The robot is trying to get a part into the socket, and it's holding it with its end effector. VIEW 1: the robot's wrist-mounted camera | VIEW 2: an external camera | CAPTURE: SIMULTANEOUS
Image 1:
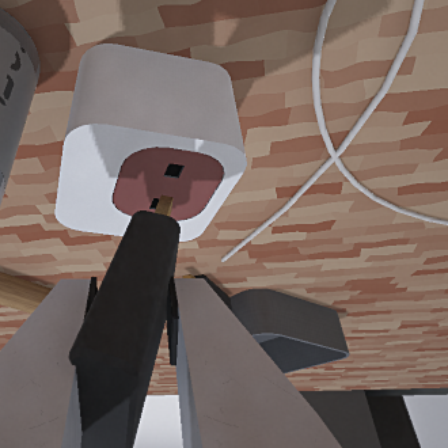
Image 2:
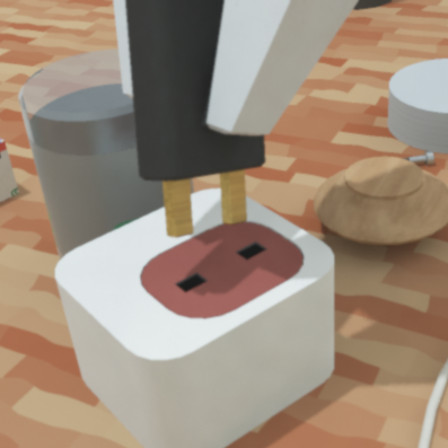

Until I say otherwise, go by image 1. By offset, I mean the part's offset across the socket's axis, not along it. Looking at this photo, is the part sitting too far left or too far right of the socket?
It's sitting too far left.
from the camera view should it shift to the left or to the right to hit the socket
to the right
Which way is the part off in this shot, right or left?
It's off to the left.
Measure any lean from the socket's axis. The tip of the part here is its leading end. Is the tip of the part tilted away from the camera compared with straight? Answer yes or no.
yes
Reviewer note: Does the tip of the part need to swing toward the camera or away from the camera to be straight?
The tip needs to swing 21° toward the camera.
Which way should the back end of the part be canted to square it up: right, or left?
It should be canted right.
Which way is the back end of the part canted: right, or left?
It's canted left.
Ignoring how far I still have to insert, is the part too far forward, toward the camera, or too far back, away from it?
It's too far back.
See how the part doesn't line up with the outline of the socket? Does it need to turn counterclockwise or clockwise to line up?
clockwise
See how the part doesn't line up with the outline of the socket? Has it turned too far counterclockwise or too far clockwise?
counterclockwise
